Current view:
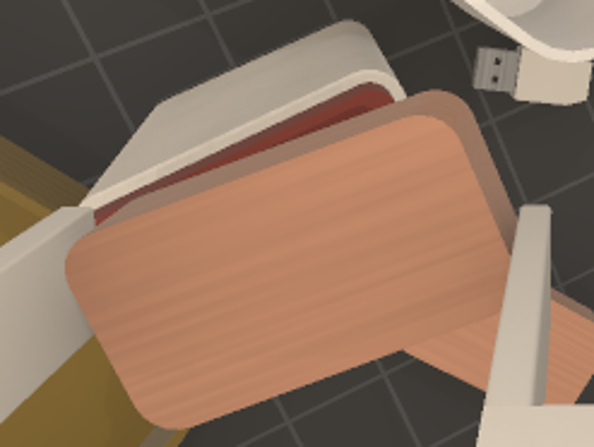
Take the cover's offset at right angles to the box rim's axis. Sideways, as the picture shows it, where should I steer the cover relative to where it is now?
Further left
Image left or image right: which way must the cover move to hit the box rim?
Image left
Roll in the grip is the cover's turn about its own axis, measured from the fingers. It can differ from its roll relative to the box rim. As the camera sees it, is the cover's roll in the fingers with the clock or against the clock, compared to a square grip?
against the clock
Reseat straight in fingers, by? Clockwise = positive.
+21°
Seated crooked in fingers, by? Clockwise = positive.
-21°
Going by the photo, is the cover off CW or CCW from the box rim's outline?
It's off 3° CW.
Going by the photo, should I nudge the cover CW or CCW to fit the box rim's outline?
Nudge it 3° CCW.
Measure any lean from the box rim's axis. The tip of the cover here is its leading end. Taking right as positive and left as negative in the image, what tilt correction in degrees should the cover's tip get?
-16°
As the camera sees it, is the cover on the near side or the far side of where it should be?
the near side
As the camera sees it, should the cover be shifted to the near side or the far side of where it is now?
the far side
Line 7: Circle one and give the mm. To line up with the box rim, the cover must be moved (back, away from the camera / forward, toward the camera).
Back, away from the camera, 3.1 mm
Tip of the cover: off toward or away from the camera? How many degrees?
Toward, 4°
